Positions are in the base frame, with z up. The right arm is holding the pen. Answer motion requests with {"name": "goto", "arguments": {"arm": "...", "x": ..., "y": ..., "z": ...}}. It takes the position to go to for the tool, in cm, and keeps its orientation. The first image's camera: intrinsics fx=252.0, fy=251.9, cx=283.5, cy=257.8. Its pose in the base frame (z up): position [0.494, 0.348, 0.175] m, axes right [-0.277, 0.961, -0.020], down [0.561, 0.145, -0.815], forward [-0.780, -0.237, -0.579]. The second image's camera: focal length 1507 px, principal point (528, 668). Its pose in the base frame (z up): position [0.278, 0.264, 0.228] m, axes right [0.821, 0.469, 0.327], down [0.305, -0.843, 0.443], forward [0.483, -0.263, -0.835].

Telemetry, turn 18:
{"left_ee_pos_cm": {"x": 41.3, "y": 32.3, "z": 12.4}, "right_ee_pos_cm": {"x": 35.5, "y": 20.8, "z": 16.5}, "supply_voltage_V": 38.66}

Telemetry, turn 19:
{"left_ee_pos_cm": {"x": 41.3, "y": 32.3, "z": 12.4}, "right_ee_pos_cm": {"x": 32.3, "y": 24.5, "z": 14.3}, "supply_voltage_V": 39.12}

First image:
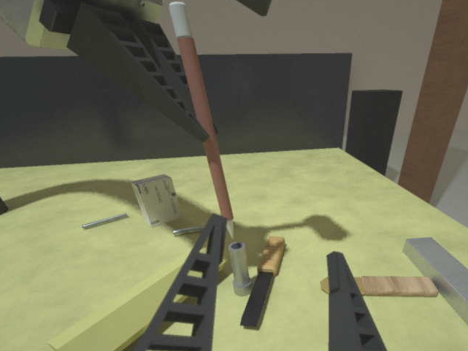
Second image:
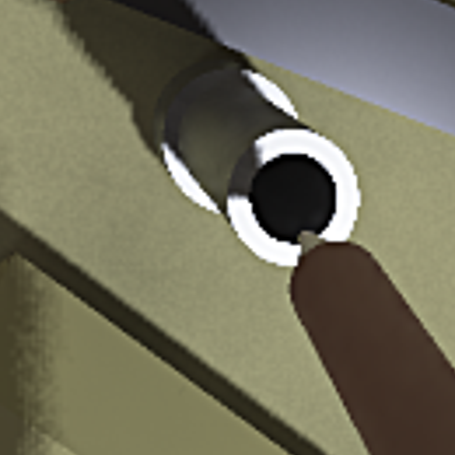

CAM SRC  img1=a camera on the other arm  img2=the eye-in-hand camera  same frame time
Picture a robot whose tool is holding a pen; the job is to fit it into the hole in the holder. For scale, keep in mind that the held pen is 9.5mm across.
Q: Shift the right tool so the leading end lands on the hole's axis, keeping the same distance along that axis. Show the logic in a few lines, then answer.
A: Now at {"x": 32.3, "y": 24.5, "z": 14.3}
Move by {"x": -0.1, "y": 0.2, "z": 0.0}
x: 32.3 - 0.1 = 32.2
y: 24.5 + 0.2 = 24.7
z: 14.3 + 0.0 = 14.3
Answer: {"name": "goto", "arguments": {"arm": "right", "x": 32.2, "y": 24.7, "z": 14.3}}
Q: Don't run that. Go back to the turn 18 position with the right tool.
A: {"name": "goto", "arguments": {"arm": "right", "x": 35.5, "y": 20.8, "z": 16.5}}
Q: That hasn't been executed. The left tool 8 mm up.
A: {"name": "goto", "arguments": {"arm": "left", "x": 41.3, "y": 32.3, "z": 13.2}}
